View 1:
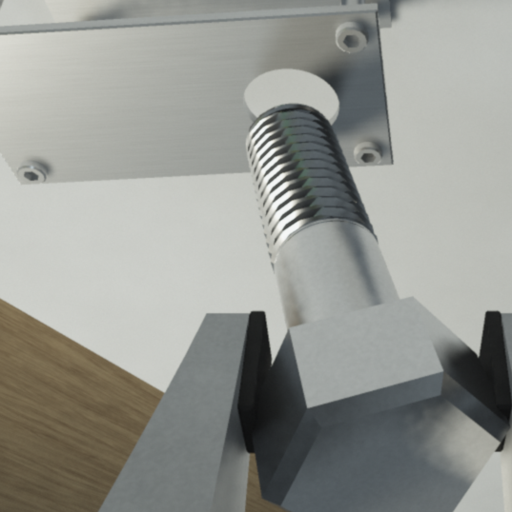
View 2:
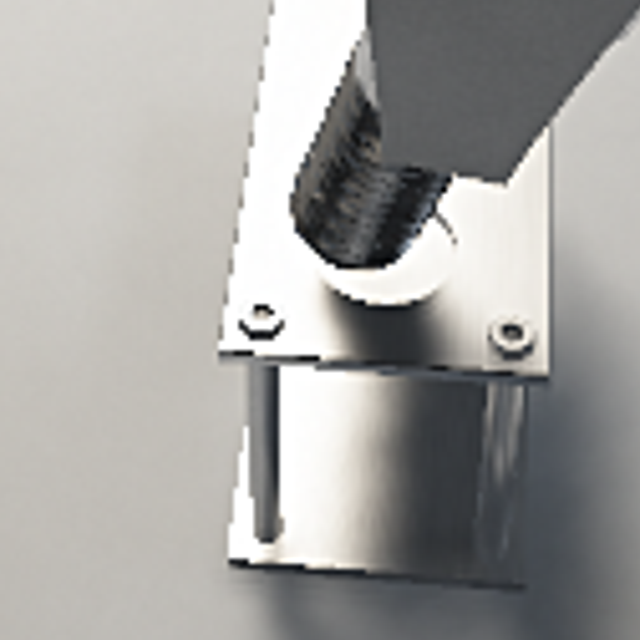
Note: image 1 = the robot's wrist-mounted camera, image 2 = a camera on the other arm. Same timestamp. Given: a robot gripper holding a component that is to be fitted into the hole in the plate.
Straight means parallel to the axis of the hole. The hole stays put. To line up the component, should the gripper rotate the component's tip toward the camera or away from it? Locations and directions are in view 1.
Rotate the tip 16.7° toward the camera.
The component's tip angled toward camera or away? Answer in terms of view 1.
away
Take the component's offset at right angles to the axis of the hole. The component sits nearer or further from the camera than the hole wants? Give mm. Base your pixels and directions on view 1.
Further, 4.6 mm.
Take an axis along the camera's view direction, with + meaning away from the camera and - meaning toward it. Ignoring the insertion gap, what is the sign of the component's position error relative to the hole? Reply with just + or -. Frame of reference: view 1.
+
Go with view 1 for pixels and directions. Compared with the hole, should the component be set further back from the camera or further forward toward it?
Further forward
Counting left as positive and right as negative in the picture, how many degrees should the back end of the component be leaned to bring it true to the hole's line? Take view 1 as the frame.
11.5°
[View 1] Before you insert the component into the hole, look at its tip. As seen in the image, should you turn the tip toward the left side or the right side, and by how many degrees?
The right side, 11.5 degrees
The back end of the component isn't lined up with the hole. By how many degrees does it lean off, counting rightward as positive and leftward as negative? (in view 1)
+11.5°
